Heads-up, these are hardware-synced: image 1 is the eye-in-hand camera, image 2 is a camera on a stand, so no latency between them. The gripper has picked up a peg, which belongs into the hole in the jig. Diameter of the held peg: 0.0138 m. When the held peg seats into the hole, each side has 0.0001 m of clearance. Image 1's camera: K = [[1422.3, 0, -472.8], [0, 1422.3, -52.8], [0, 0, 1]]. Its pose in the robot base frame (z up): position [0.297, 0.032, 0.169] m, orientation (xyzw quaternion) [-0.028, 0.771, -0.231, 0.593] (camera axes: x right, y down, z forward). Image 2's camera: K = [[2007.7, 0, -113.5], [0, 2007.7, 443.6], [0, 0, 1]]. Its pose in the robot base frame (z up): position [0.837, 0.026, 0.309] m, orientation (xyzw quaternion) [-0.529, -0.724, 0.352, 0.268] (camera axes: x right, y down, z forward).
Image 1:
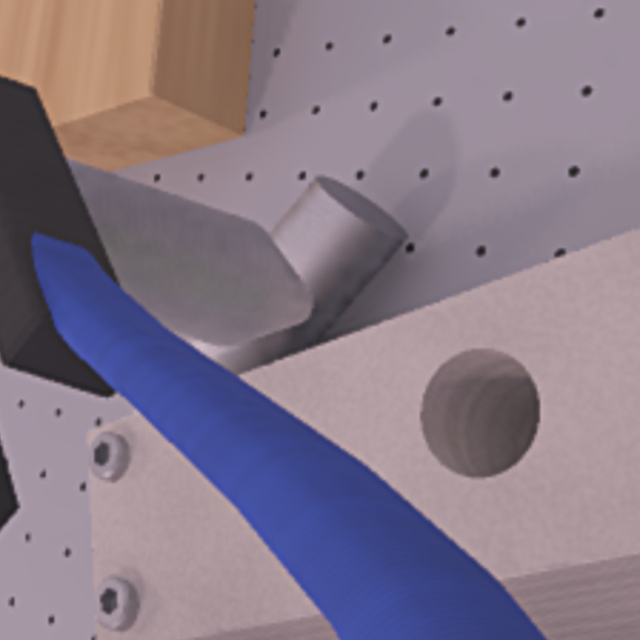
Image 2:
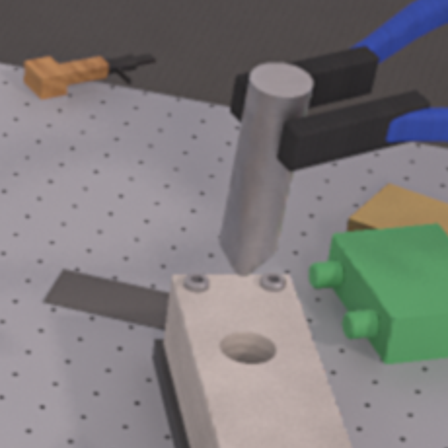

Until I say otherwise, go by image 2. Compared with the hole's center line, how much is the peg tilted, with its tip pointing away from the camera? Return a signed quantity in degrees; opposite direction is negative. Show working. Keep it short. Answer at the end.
If it were straight, the peg would be seen about 58° from end-on
It's seen about 53° from end-on
Its tail end leans 58 - 53 = 5° toward the camera, so its tip points away from the camera
So: 5

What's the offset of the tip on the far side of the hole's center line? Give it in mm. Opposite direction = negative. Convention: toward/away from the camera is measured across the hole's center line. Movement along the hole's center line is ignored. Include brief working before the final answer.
Image 2: tip at [242, 271], hole at [247, 347]
Image 1: tip at [298, 304], hole at [478, 412]
Let g be the gap along the axis, d the offset away from image 2's camera, and s the offset to the right in image 2
s ≈ -4.0 mm
In image 2 it looks 17.9 mm out along the axis: 0.83 g + 0.56 d = 17.9
In image 1 it looks 17.6 mm out along the axis: 0.68 g - 0.69 d - 0.27 s = 17.6
Solving: g = 22.7 mm, d = -1.6 mm
So: -1.6

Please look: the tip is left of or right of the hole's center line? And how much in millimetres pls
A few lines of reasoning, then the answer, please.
Tip at [242, 271], hole at [247, 347]
Gap along the axis ≈ 22.8 mm
Pushed straight in, it lands at [231, 349]
Its miss has a component of 16.4 px left
Scale that way ≈ 4.11 px/mm
Offset = 16.4 / 4.11 = 4.0 mm
So: 4.0 mm left

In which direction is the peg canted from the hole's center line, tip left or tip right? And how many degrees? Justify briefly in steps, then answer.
Tip at [242, 271]
50 mm back along its center line: [278, 93]
If it were straight, that would be at [269, 82]
The difference has a component of 10.3 px right
At about 4.54 px/mm, that's 10.3 / 4.54 = 2.3 mm
Its tail end leans asin(2.3 / 50) = 3° that way, so its tip points left
So: 3° left

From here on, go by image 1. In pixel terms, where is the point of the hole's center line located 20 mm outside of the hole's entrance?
[330, 349]

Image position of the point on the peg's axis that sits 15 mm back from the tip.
[175, 263]

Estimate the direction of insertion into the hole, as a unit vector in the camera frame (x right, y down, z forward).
[0.90, 0.39, 0.19]

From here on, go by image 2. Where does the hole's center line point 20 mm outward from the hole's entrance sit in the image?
[258, 279]

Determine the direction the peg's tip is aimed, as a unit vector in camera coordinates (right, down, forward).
[-0.04, 0.73, 0.68]

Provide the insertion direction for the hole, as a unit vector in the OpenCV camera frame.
[-0.02, 0.79, 0.61]

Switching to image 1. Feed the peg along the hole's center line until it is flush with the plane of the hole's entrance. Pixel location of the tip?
[464, 375]
